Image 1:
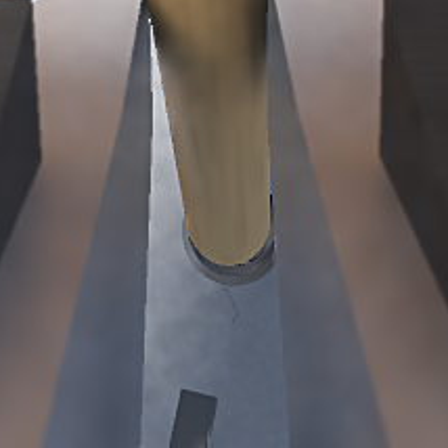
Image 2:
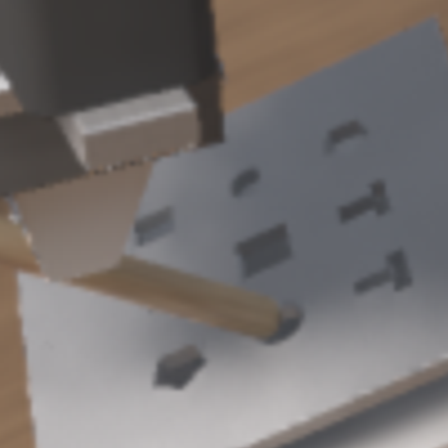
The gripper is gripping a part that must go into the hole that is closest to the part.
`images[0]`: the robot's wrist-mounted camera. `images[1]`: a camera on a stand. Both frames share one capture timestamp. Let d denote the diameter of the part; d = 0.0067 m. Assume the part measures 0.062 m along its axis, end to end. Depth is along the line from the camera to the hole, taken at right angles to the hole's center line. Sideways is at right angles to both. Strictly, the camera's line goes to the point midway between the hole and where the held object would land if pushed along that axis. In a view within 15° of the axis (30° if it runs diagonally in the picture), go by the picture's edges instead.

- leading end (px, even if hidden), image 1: [229, 232]
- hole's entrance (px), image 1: [233, 231]
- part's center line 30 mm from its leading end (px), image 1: [215, 80]
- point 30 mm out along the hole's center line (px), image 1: [237, 399]
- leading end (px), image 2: [276, 321]
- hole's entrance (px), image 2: [278, 323]
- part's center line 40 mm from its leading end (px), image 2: [55, 257]
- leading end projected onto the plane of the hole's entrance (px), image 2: [278, 325]
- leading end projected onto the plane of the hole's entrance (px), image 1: [229, 229]
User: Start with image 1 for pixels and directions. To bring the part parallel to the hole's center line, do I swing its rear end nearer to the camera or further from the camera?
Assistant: further
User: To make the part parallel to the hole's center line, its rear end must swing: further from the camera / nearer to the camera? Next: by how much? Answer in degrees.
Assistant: further, 34°
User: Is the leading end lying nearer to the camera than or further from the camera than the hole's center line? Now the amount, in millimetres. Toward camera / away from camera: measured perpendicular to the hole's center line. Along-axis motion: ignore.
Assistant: 0 mm
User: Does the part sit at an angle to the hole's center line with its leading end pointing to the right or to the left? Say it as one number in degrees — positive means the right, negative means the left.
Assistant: 1
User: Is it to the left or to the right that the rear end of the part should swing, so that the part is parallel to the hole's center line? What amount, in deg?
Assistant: right, 1°
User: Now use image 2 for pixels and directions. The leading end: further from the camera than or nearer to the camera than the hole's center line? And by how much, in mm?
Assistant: 0 mm
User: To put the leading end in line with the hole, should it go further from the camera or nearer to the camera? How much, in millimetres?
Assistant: 0 mm
